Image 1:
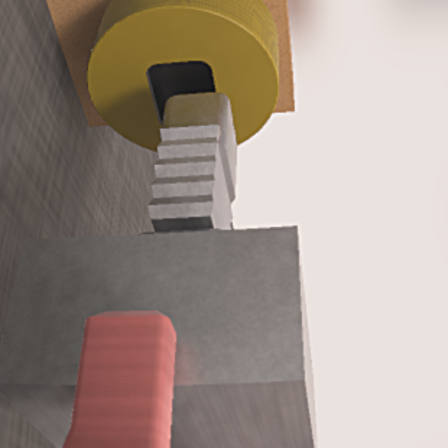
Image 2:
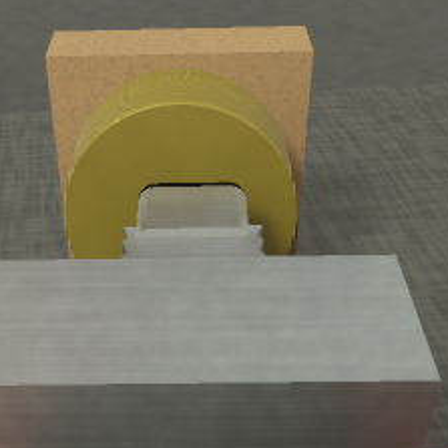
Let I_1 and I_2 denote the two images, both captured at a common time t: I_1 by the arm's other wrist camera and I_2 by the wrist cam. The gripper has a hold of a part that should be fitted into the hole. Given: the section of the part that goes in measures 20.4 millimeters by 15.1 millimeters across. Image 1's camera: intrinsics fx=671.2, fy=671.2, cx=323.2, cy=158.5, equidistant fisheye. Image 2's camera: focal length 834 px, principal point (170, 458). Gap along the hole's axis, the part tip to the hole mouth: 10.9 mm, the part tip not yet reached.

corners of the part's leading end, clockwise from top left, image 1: (166, 95), (226, 91), (237, 150), (181, 154)
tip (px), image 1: (202, 124)
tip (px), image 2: (192, 221)
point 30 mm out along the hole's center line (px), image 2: (192, 299)
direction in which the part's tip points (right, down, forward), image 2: [0.01, -0.69, 0.73]
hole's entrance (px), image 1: (184, 96)
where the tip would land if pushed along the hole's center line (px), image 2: (192, 195)

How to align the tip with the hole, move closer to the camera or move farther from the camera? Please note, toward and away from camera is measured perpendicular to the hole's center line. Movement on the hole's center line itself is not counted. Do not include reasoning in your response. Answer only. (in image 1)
farther

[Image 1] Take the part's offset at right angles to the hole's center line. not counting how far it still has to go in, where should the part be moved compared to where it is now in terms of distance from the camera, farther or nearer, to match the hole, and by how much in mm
farther, 1.4 mm
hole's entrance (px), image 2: (192, 220)
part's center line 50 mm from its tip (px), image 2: (194, 379)
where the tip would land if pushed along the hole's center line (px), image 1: (205, 94)
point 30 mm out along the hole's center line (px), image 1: (172, 184)

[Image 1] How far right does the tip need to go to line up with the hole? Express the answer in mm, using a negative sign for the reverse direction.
-5.4

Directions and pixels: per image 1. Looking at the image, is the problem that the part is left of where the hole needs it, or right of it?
It's right of it.
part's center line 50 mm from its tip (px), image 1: (187, 302)
